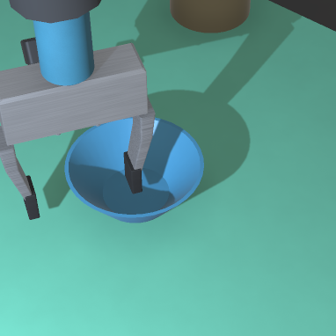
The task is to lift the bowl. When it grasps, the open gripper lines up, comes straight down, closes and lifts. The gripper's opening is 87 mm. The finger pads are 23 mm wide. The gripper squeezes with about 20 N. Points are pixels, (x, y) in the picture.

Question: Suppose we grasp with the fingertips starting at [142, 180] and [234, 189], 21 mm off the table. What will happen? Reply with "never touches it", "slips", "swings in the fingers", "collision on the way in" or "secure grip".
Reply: swings in the fingers
